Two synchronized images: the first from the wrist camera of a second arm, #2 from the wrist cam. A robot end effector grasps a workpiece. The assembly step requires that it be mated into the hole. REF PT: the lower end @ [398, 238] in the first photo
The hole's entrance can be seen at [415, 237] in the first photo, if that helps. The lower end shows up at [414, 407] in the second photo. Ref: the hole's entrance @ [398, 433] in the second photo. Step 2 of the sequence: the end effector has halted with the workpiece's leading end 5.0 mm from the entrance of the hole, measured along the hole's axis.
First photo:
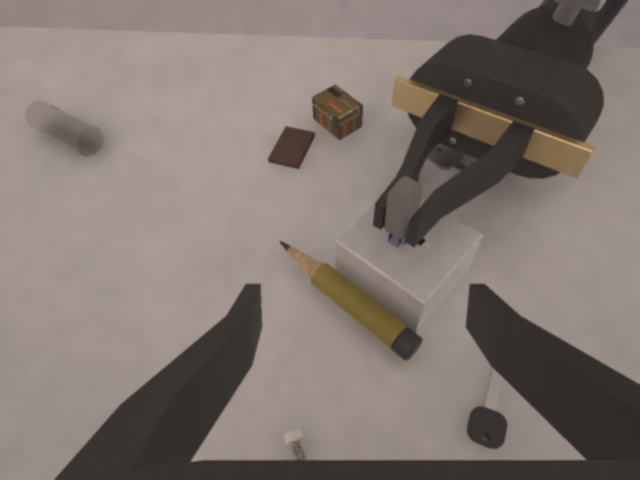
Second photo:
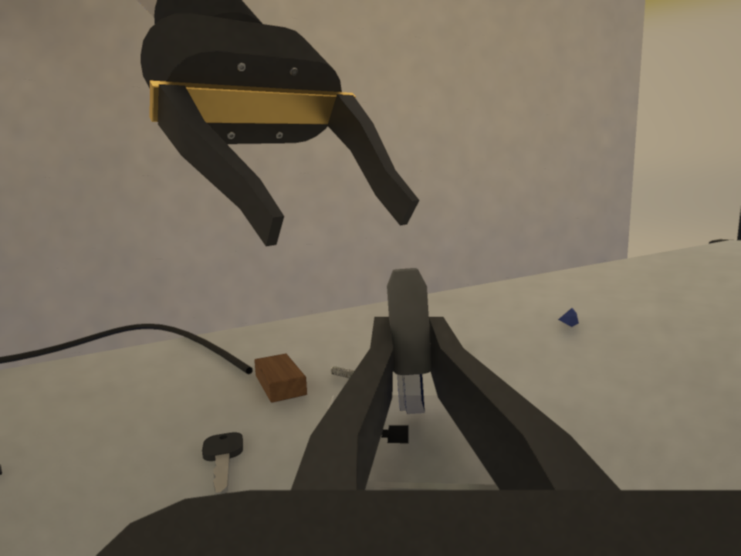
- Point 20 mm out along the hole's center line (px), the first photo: [419, 217]
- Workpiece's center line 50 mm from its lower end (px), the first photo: [405, 188]
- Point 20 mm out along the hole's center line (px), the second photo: [396, 380]
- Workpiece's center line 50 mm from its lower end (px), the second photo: [405, 274]
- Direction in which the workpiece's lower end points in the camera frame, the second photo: [0.07, 0.99, 0.09]
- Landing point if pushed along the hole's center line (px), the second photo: [414, 420]
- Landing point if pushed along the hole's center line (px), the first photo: [397, 242]

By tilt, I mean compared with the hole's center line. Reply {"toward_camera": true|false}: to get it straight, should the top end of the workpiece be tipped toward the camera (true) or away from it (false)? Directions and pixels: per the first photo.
{"toward_camera": false}

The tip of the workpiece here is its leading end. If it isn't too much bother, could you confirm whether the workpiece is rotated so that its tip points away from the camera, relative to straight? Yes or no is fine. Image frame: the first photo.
Yes

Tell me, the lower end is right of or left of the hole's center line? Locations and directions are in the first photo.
Left

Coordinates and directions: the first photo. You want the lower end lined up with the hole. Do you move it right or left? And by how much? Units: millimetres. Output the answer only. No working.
Right, 9.7 mm

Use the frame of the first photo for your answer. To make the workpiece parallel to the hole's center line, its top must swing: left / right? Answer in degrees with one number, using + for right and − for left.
0

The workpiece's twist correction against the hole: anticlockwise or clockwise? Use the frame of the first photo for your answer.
The twist correction is clockwise.

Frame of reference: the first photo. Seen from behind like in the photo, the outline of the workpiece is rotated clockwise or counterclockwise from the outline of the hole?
counterclockwise

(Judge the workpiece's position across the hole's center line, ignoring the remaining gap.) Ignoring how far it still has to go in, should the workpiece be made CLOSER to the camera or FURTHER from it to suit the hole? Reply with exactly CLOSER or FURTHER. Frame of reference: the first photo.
FURTHER
